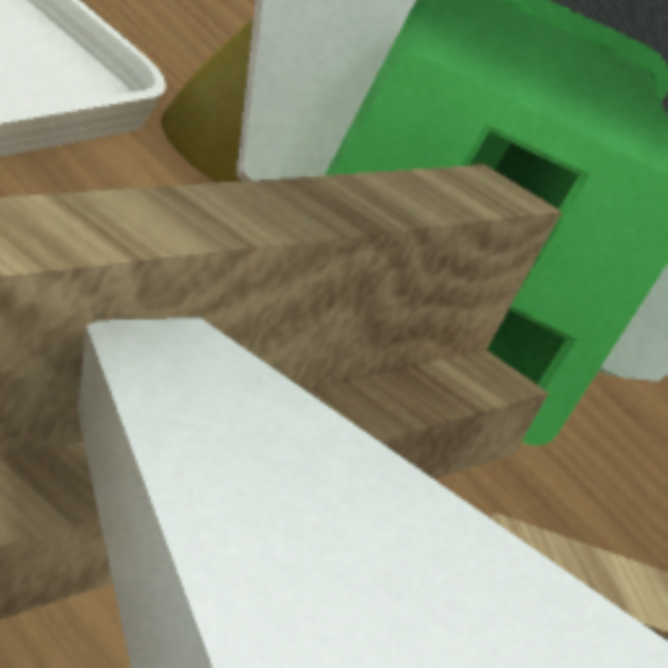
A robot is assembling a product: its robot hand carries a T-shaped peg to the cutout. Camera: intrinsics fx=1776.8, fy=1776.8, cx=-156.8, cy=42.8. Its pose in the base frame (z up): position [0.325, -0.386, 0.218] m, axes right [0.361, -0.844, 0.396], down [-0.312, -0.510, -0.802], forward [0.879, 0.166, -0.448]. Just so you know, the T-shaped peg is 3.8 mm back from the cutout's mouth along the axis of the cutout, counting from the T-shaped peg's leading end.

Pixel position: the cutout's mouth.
(475,253)
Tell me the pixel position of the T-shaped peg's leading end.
(474,286)
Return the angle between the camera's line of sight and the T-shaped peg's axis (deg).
27°
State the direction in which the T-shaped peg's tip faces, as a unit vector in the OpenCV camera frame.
[0.71, 0.02, 0.70]
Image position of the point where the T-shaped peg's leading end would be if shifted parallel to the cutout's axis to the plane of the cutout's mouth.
(473,268)
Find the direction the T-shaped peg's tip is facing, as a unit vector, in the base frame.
[0.87, -0.49, -0.04]
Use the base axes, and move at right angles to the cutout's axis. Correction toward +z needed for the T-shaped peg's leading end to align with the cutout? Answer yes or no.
Yes
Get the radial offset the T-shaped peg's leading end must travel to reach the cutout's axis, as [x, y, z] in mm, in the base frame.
[0.1, 0.5, 1.1]
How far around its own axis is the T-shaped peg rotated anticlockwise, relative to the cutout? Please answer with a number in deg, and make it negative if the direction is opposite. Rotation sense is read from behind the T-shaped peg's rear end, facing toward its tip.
2
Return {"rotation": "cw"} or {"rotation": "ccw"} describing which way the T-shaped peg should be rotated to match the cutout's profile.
{"rotation": "cw"}
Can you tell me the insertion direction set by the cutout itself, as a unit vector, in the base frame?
[0.99, 0.00, -0.10]
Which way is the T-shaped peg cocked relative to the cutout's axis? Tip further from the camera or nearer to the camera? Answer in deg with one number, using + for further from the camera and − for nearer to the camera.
15
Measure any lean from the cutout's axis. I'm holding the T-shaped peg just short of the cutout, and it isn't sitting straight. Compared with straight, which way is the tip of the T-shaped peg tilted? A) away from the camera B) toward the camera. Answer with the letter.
A
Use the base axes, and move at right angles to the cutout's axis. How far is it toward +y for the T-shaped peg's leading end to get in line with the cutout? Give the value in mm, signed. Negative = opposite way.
0.5
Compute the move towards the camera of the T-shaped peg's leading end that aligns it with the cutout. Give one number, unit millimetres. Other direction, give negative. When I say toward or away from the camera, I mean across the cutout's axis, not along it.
1.2
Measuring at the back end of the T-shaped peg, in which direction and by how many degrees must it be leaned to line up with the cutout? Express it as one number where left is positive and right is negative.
-26°
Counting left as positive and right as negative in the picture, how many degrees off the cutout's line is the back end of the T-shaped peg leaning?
26°
